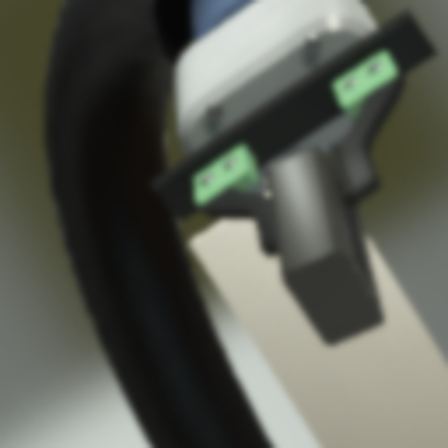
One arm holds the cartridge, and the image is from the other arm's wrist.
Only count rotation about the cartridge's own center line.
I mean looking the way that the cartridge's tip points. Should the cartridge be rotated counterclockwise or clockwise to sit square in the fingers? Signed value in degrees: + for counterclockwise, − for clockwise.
-7
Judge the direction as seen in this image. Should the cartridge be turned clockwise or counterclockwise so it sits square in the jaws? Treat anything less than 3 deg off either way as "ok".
Counterclockwise
